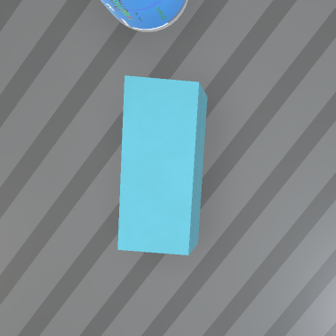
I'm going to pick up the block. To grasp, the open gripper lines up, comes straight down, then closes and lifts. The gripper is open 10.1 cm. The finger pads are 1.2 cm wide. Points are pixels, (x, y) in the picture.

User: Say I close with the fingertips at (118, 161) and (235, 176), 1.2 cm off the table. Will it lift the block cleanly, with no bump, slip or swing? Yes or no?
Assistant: Yes
